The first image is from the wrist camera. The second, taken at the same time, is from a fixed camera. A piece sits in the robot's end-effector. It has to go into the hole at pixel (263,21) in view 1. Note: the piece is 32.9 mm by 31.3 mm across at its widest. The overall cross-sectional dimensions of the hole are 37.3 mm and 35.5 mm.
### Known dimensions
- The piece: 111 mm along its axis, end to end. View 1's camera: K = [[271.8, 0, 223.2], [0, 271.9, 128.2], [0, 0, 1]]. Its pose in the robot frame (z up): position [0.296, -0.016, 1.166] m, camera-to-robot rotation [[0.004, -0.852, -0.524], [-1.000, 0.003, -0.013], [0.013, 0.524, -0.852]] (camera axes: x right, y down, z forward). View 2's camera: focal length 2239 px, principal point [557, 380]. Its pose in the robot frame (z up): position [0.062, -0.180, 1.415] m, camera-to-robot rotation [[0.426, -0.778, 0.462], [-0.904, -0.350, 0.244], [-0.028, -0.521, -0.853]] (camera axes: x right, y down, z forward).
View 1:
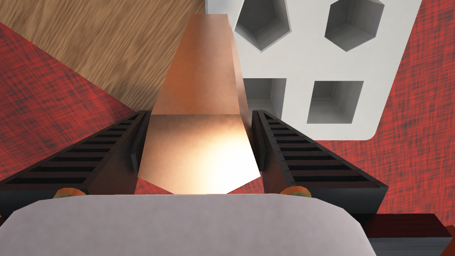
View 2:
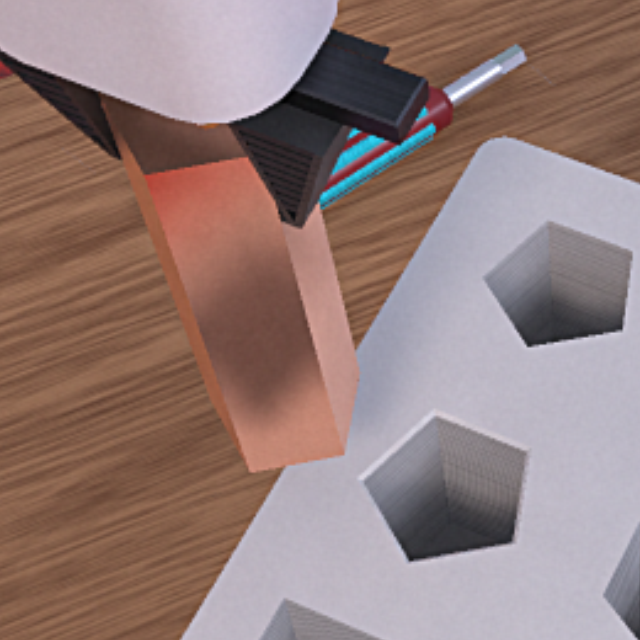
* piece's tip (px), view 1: [210, 38]
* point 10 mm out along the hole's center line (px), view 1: [265, 24]
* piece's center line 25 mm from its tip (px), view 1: [208, 52]
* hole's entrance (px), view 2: [449, 487]
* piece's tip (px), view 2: [288, 407]
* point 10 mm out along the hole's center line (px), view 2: [445, 465]
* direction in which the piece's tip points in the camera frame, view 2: [0.04, 0.49, 0.87]
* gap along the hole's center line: 21 mm
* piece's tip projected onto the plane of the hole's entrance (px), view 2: [301, 455]
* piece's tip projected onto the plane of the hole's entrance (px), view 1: [211, 31]
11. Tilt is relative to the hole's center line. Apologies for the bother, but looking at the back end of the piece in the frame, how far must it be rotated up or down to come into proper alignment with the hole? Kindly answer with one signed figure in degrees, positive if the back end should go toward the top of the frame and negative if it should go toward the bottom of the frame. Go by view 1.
+2°
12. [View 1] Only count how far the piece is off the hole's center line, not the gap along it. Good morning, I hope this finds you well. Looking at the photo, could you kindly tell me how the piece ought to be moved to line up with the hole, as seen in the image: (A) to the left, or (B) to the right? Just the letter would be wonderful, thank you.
B
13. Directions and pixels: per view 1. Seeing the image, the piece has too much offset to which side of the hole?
The left
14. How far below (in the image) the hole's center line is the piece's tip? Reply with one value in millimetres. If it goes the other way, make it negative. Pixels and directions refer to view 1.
6
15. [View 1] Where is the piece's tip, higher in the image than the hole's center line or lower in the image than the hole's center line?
lower
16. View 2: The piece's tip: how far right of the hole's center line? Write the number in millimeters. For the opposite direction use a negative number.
-31
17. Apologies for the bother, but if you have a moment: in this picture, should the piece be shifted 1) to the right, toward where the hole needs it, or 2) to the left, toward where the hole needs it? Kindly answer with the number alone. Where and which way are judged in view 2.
1
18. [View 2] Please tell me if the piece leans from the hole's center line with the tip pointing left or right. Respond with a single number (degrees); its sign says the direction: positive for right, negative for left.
1
